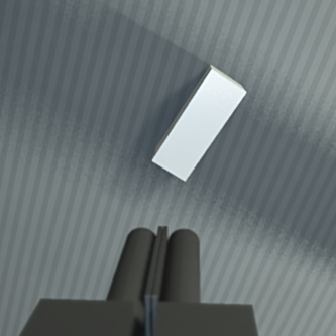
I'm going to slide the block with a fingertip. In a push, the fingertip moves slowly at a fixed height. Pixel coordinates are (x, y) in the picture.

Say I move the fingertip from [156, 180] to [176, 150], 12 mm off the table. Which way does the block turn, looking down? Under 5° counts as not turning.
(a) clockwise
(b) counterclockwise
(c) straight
c
